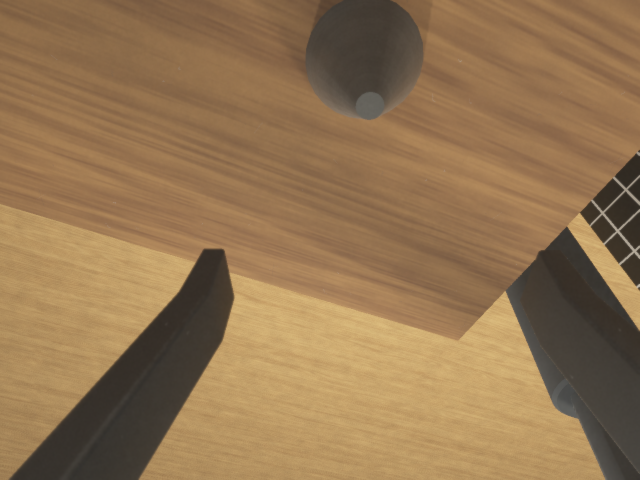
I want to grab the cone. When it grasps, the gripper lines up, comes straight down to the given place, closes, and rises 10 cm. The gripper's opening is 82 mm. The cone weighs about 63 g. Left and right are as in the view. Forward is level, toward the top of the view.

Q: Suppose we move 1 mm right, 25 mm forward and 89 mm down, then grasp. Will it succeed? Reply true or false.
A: true
